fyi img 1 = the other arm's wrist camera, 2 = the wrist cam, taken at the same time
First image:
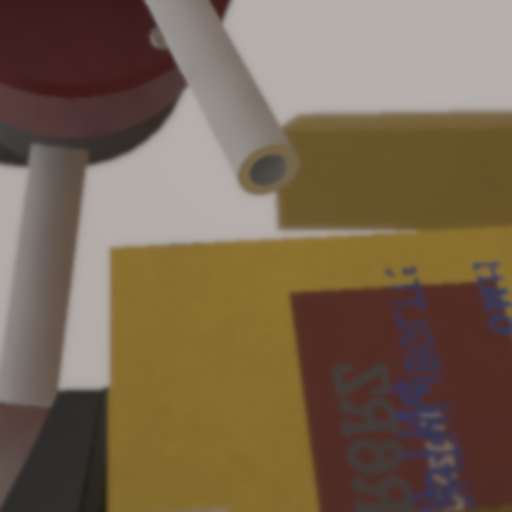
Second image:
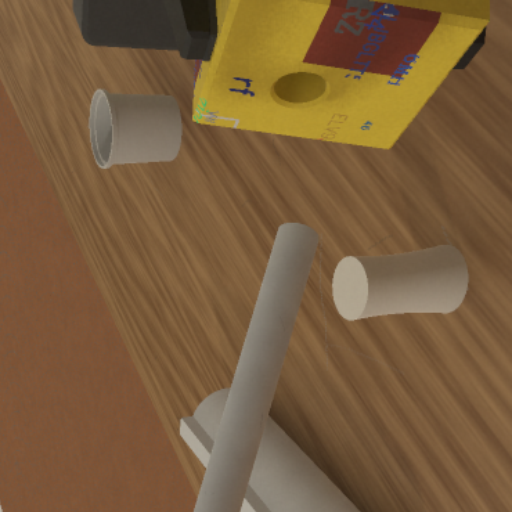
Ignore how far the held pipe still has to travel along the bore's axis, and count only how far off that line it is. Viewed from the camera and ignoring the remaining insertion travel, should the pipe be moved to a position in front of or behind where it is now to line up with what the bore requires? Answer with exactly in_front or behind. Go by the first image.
in_front

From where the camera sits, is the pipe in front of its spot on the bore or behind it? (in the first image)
behind

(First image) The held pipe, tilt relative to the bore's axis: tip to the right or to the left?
right

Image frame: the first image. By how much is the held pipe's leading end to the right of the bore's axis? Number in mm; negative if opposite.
-0.5
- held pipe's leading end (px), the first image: (268, 170)
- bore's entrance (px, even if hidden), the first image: (297, 347)
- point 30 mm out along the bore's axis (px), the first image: (268, 137)
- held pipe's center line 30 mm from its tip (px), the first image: (187, 19)
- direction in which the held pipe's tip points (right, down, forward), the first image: [0.39, 0.54, -0.75]
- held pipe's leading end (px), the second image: (298, 234)
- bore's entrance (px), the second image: (300, 91)
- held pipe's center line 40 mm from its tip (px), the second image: (232, 459)
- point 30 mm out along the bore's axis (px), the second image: (295, 256)
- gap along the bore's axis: 27.0 mm
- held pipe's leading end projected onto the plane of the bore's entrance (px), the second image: (302, 83)
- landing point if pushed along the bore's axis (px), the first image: (294, 362)
